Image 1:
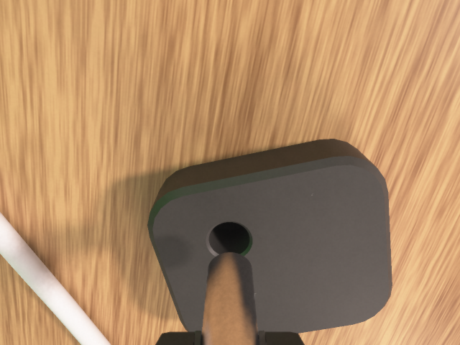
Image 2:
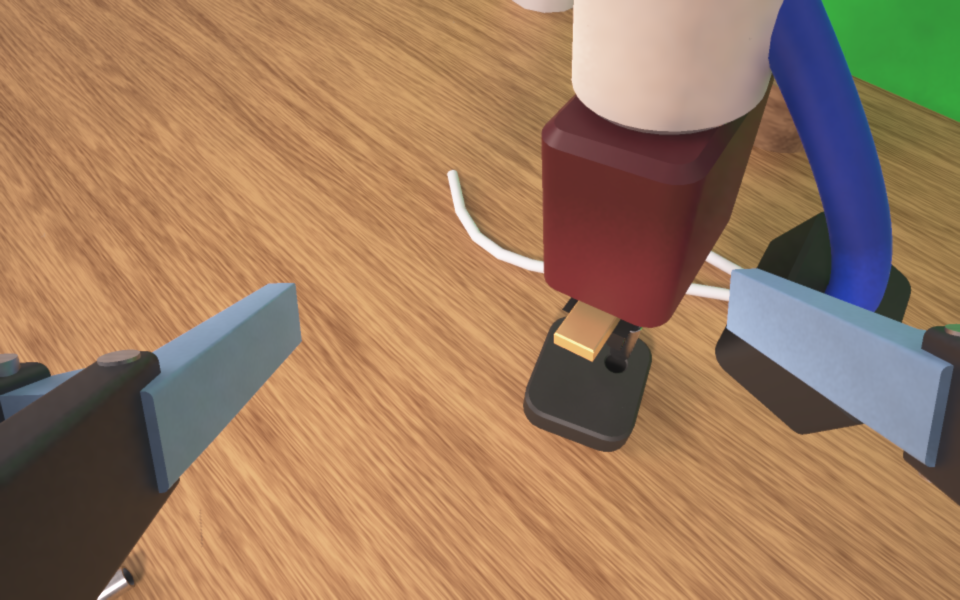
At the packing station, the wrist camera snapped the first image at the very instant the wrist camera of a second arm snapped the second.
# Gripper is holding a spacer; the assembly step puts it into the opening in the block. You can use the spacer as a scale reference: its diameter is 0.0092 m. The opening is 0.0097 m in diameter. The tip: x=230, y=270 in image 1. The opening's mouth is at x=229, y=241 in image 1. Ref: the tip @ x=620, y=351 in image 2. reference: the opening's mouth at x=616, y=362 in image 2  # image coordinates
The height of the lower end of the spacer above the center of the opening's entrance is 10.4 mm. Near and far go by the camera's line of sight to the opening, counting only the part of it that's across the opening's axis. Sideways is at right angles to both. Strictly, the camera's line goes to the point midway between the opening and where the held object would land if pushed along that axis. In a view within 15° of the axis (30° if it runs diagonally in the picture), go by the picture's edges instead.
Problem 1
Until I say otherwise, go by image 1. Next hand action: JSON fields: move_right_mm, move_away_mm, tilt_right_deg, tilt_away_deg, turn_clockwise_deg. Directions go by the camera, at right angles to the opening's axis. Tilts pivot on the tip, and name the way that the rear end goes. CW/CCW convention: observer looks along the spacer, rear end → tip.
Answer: {"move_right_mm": -0.2, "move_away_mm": -0.2, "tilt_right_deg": 0, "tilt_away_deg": 0, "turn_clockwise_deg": 0}
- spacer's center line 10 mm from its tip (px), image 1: x=230, y=307
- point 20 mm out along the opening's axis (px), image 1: x=229, y=304
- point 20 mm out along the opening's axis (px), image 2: x=625, y=340
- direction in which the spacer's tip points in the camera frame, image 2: [-0.01, 0.58, 0.81]
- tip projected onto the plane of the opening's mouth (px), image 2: x=615, y=363
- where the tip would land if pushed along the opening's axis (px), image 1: x=230, y=241
